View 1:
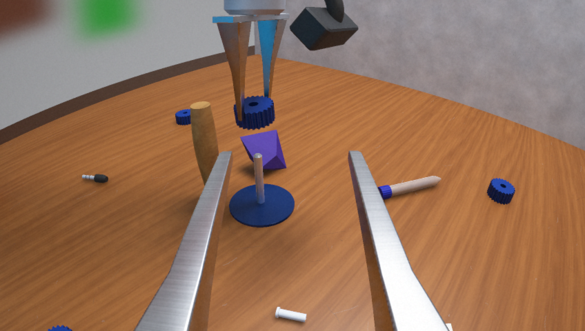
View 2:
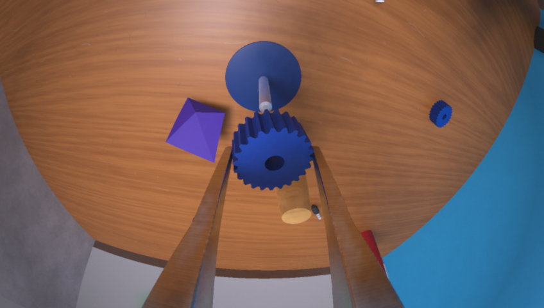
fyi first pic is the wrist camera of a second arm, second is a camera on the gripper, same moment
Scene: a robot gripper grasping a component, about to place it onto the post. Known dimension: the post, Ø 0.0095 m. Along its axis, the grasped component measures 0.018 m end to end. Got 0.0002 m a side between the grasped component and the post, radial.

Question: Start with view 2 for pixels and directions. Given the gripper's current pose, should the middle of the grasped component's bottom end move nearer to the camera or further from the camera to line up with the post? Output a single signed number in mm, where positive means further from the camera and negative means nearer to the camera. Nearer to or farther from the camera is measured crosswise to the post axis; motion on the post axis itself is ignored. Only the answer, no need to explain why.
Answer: 0
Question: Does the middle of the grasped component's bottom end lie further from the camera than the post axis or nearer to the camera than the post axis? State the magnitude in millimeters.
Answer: 0 mm
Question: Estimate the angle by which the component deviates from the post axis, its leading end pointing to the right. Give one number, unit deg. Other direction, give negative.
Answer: -6
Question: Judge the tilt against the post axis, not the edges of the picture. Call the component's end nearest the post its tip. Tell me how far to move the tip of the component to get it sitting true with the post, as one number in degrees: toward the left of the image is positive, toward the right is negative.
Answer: -6°
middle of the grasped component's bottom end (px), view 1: [255, 119]
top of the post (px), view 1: [257, 154]
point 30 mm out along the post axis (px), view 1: [256, 129]
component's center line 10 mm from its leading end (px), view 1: [254, 111]
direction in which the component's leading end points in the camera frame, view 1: [0.06, 0.79, 0.61]
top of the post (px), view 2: [265, 108]
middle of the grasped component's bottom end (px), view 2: [268, 141]
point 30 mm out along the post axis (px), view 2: [267, 130]
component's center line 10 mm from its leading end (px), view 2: [271, 152]
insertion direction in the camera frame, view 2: [-0.06, -0.64, 0.77]
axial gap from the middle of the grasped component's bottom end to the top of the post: 41 mm
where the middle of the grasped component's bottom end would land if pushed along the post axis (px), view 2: [265, 108]
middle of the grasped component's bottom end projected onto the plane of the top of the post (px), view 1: [257, 154]
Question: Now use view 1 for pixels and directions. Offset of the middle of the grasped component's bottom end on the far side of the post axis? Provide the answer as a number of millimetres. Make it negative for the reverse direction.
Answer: 0
